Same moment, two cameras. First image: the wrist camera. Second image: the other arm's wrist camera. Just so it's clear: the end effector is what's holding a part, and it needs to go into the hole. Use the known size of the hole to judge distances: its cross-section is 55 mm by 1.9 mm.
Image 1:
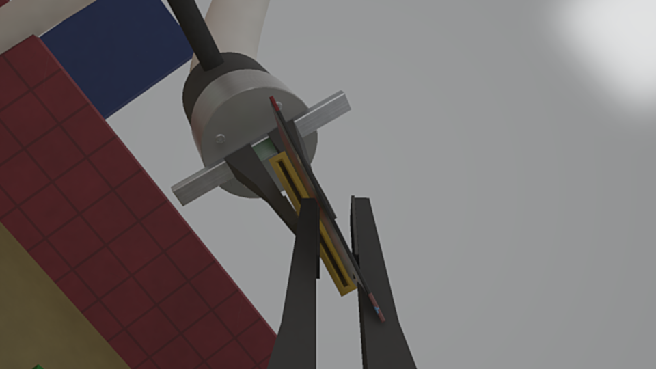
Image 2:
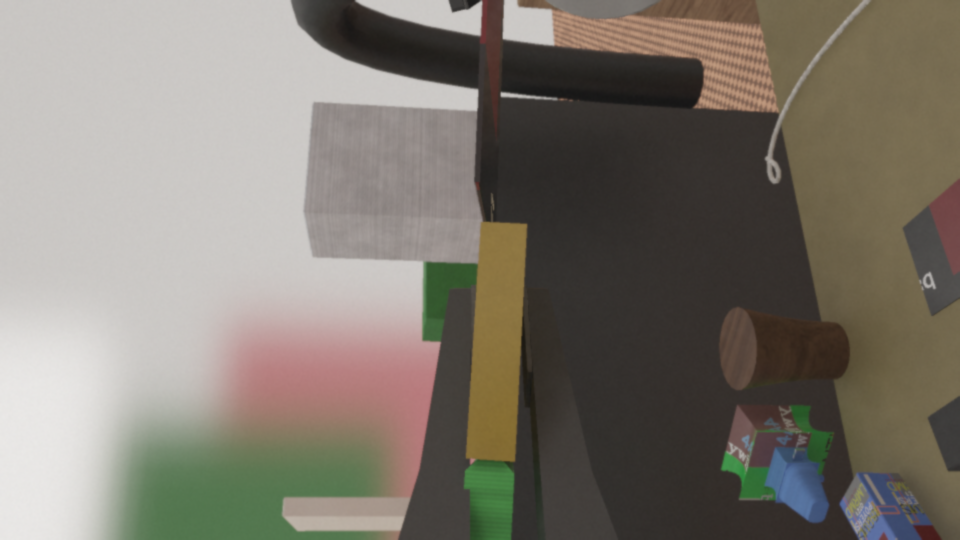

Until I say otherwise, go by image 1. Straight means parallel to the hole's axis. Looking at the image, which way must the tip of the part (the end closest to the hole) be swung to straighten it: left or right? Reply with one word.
right
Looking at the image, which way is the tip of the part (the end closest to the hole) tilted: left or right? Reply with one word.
left
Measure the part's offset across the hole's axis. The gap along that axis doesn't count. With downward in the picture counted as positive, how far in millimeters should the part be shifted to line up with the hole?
+5 mm
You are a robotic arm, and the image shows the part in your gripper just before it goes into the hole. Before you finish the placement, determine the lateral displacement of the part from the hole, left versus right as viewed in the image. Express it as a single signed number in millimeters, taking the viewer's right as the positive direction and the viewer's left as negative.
+2 mm
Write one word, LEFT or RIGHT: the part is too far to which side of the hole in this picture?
RIGHT
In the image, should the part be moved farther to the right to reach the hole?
No
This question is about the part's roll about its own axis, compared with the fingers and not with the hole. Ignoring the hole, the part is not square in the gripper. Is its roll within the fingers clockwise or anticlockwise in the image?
Anticlockwise
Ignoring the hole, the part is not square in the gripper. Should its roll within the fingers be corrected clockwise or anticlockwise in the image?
Clockwise
